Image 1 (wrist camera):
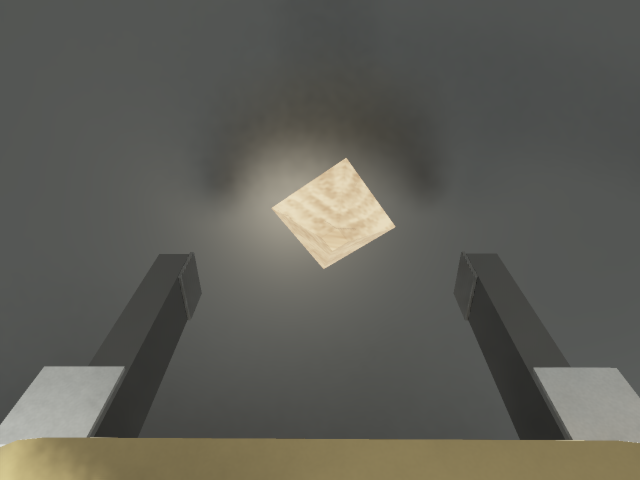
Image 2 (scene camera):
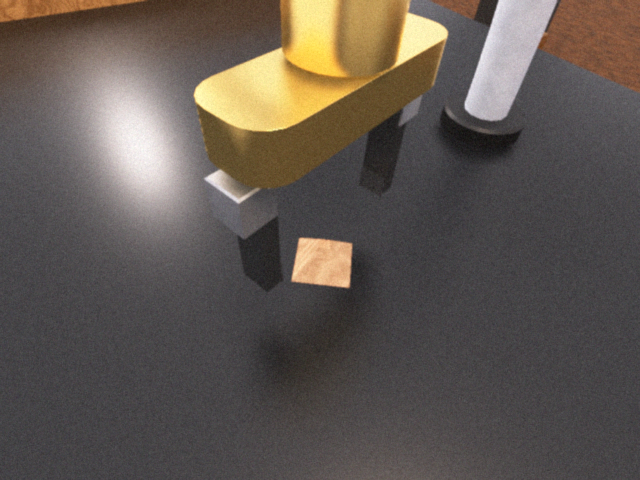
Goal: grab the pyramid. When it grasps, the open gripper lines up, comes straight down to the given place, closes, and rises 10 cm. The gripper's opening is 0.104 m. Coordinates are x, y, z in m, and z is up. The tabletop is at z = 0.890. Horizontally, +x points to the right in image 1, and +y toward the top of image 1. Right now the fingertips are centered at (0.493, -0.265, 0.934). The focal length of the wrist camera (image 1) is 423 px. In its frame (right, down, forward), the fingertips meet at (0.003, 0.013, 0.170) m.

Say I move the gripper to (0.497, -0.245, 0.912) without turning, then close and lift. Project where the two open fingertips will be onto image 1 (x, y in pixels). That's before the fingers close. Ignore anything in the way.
(213, 205) and (459, 204)

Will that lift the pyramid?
No

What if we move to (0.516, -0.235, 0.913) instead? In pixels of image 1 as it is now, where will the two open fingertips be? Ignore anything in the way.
(256, 184) and (511, 183)

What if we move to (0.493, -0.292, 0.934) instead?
(207, 323) and (446, 323)

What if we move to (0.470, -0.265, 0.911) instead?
(159, 243) and (390, 243)

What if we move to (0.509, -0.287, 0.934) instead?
(242, 315) and (486, 315)

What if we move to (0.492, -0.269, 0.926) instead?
(201, 270) and (446, 269)

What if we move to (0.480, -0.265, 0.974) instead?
(124, 344) and (448, 345)
